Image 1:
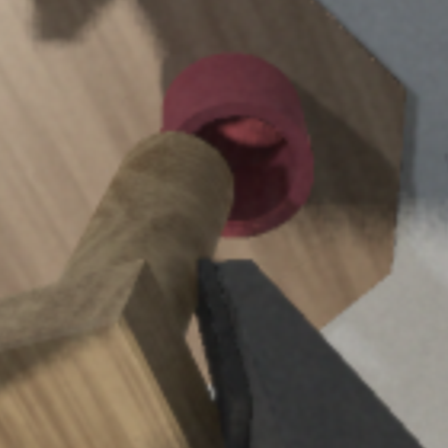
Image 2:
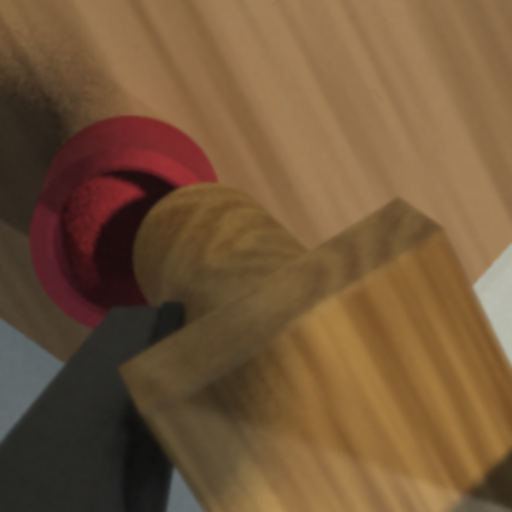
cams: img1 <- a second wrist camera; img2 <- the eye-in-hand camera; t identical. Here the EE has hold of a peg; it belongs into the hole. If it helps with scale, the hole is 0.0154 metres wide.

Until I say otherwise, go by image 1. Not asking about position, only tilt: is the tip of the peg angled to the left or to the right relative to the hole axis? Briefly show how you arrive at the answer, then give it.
Tip at (179, 177)
50 mm back along its center line: (69, 426)
If it were straight, that would be at (180, 438)
The difference has a component of 110.6 px to the left
At about 10.73 px/mm, that's 110.6 / 10.73 = 10.3 mm
Its rear end leans asin(10.3 / 50) = 12° that way, so its tip points to the right
So: Right
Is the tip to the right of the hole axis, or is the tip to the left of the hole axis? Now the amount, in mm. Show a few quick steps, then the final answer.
Tip at (179, 177), hole at (237, 172)
Gap along the axis ≈ 2.4 mm
Pushed straight in, it lands at (179, 168)
Its miss has a component of 57.9 px to the left
Scale that way ≈ 7.71 px/mm
Offset = 57.9 / 7.71 = 7.5 mm
So: Left, 7.5 mm
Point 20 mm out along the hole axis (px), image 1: (245, 255)
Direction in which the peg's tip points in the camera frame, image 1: [0.33, -0.56, 0.76]
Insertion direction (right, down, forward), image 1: [0.12, -0.58, 0.80]
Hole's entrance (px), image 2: (127, 244)
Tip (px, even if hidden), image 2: (201, 249)
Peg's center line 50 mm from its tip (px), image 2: (356, 439)
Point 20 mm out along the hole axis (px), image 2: (120, 307)
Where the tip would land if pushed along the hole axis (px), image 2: (201, 242)
